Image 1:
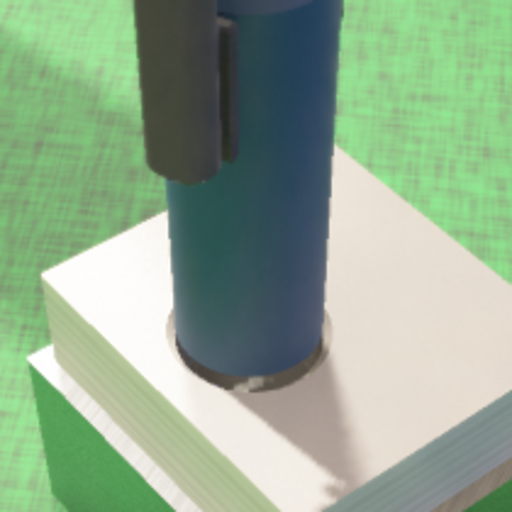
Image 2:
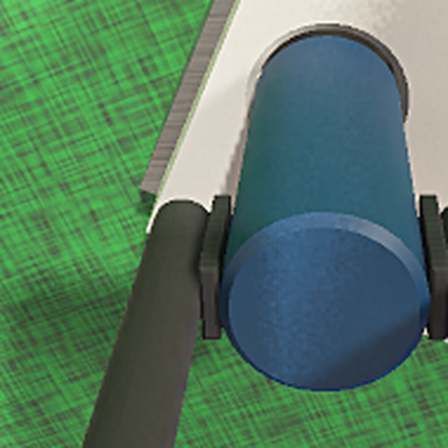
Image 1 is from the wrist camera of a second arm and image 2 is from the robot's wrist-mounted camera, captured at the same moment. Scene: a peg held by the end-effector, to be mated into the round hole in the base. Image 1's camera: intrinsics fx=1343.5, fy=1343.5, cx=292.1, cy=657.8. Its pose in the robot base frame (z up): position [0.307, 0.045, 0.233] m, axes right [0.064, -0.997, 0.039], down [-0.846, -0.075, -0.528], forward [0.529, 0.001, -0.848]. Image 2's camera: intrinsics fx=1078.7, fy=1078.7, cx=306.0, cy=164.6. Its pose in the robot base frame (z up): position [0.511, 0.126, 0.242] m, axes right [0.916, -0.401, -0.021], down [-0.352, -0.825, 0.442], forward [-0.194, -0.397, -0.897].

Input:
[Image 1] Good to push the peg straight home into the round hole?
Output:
Yes. It's lined up and straight, so guide it straight in.
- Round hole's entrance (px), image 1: [249, 330]
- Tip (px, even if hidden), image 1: [249, 327]
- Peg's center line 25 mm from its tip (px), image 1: [248, 211]
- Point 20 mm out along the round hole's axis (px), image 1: [250, 240]
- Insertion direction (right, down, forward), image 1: [-0.04, 0.53, 0.85]
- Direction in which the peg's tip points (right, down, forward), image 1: [-0.02, 0.53, 0.85]
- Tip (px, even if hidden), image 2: [326, 102]
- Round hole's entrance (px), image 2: [327, 101]
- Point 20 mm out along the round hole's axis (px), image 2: [326, 149]
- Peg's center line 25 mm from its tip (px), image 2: [325, 162]
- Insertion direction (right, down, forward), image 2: [0.02, -0.44, 0.90]
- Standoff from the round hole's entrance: 1 mm
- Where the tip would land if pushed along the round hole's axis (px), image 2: [326, 101]
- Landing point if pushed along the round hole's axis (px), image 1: [249, 330]
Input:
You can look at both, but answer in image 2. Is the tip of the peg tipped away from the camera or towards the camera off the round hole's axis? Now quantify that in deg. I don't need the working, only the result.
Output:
0.9 deg away
